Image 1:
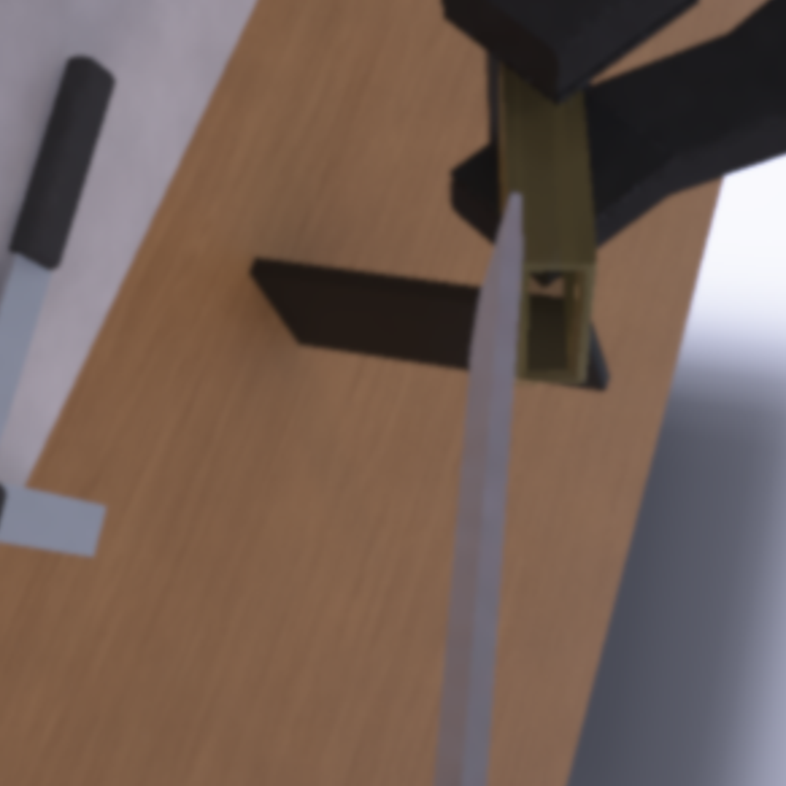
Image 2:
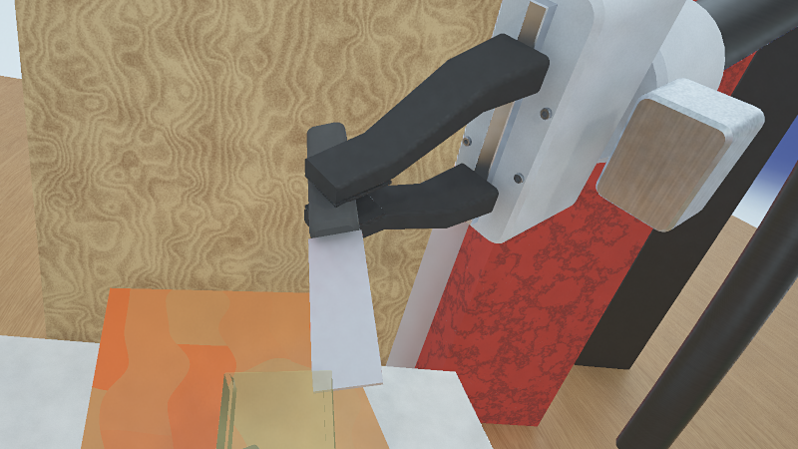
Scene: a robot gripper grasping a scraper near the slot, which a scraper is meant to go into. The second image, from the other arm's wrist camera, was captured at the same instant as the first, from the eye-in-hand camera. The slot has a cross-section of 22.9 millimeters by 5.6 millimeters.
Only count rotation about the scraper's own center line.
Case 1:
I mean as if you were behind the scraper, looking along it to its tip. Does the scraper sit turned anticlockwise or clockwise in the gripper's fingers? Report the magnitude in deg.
Clockwise, 13°
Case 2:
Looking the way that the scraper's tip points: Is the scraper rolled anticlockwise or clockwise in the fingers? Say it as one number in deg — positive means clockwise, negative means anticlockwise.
13
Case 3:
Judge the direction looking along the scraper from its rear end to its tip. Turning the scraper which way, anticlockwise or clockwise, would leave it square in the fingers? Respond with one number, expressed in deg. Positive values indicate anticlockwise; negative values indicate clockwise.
13
